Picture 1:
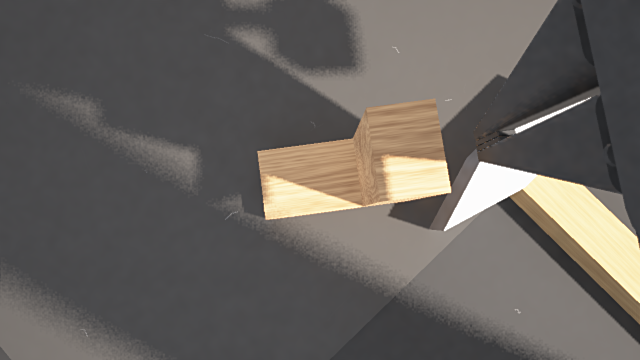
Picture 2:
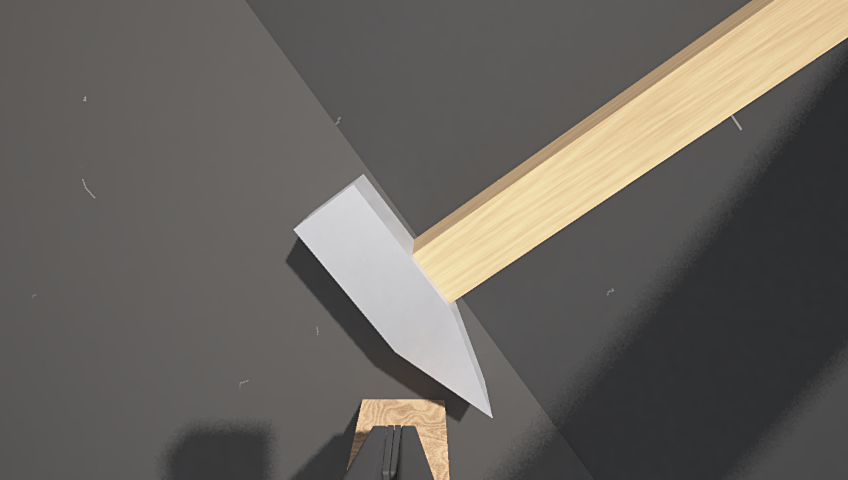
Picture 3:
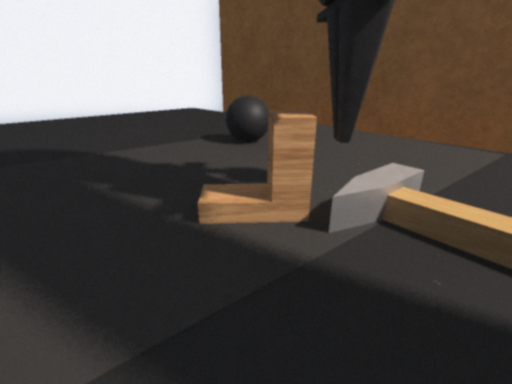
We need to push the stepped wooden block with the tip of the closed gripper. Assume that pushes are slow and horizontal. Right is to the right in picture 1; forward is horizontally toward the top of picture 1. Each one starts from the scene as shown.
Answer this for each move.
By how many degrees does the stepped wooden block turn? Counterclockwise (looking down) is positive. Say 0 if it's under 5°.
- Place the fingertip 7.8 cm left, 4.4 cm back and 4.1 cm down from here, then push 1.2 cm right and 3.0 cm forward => -28
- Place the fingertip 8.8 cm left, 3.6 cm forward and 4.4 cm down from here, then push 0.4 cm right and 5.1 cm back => 34
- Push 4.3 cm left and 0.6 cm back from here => 0
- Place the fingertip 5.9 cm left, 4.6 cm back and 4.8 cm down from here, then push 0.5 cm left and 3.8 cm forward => -37
